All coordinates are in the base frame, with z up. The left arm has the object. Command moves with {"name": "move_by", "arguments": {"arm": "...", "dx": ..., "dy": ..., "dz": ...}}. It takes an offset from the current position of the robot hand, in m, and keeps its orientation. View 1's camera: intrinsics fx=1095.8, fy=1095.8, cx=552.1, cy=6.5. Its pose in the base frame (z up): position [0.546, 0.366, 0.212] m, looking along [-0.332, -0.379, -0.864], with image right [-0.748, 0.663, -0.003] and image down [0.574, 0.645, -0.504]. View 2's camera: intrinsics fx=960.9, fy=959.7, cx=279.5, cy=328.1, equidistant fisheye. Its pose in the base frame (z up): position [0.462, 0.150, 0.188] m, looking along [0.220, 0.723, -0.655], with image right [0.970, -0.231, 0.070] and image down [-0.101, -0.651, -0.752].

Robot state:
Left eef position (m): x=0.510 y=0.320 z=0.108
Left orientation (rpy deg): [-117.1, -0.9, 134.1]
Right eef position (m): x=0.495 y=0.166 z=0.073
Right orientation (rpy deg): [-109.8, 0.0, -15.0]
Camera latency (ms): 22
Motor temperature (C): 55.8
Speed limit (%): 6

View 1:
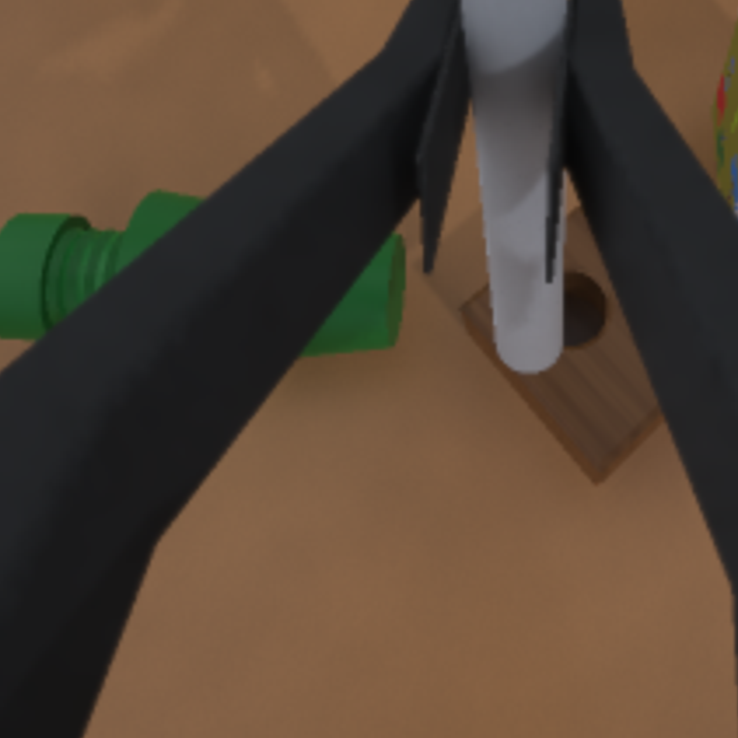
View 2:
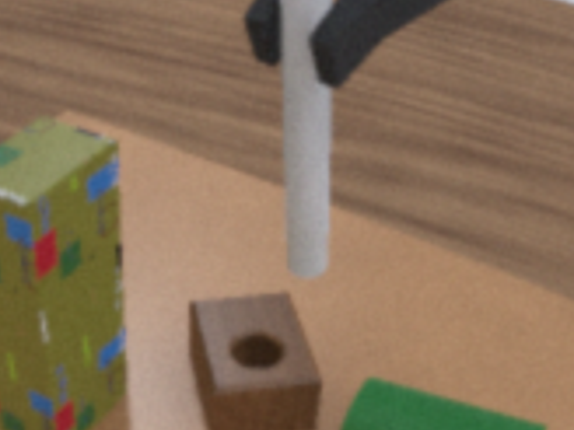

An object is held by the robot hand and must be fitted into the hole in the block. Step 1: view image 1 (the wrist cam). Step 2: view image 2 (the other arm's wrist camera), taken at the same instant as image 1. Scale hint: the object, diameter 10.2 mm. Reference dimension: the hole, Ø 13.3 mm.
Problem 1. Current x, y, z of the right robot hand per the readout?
x=0.495 y=0.166 z=0.073
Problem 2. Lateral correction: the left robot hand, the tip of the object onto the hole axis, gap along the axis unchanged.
{"name": "move_by", "arguments": {"arm": "left", "dx": -0.012, "dy": -0.004, "dz": 0.000}}
